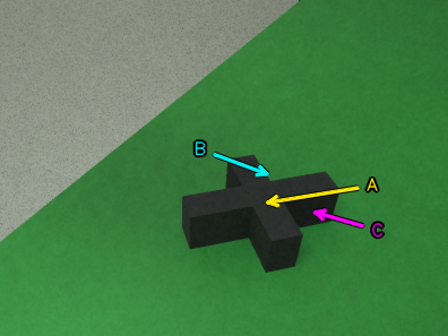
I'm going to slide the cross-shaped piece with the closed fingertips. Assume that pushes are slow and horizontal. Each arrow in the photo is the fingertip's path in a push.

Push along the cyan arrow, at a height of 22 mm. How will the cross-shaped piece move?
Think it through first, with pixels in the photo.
The push goes from (215, 154) to (266, 173).
In the photo, it goes mostly right.
The center of mass is at (259, 209). Projected to the push's height, it's at (260, 204).
The push's line passes above the center of mass.
Pushing right, above the center of mass, turns it clockwise.
Answer: It slides, and turns clockwise by about 25° (seen from above).
